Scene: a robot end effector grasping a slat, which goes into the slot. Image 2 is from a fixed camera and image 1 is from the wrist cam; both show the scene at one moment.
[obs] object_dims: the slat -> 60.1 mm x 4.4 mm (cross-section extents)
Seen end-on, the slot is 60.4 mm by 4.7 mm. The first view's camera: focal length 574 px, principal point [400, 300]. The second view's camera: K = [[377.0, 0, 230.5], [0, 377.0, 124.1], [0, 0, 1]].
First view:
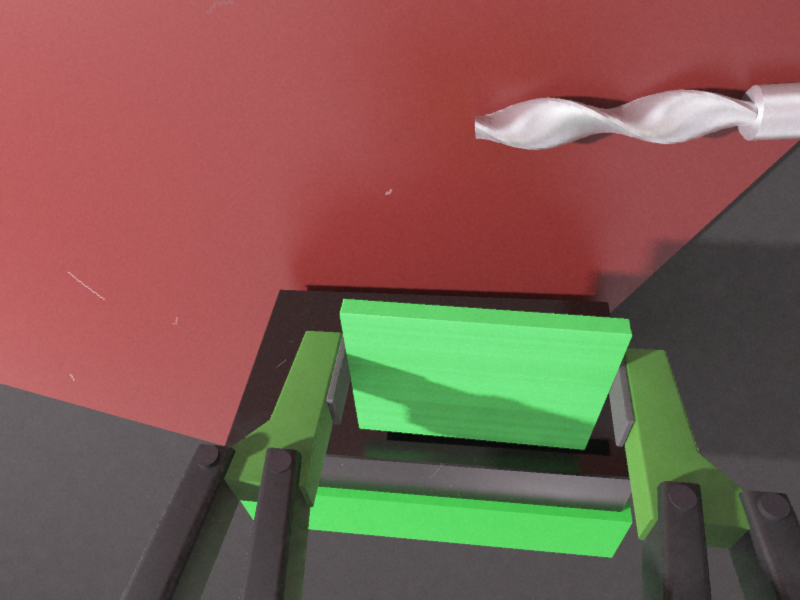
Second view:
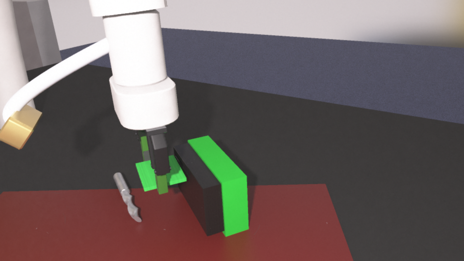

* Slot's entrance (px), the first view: [496, 438]
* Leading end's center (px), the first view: [469, 431]
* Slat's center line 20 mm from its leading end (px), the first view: [474, 390]
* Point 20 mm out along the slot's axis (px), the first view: [500, 399]
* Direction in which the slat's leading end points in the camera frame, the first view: [0.04, 0.67, 0.74]
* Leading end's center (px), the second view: [179, 167]
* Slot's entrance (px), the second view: [182, 164]
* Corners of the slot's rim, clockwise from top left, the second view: [174, 152], [189, 173], [189, 177], [175, 155]
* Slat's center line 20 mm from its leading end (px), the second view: [163, 171]
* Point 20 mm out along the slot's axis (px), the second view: [166, 168]
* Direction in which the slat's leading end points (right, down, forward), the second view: [0.93, -0.19, 0.32]
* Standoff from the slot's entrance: 5.0 mm
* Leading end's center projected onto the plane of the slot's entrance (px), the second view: [183, 166]
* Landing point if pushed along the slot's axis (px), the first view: [469, 440]

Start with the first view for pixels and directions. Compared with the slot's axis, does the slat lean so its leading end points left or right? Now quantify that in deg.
Left, 2.0°

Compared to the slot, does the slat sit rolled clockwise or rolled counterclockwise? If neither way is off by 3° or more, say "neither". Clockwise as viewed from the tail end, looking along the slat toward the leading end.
neither

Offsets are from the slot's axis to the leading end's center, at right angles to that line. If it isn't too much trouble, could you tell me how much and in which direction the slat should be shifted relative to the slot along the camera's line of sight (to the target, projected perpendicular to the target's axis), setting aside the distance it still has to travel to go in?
1.5 mm away from the camera

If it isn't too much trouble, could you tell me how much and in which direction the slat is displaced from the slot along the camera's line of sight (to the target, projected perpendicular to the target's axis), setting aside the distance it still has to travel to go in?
1.5 mm toward the camera

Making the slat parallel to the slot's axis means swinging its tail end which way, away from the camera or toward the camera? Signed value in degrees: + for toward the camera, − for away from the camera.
+0.4

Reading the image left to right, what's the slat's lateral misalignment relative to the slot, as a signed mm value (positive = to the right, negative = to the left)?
-7.4 mm
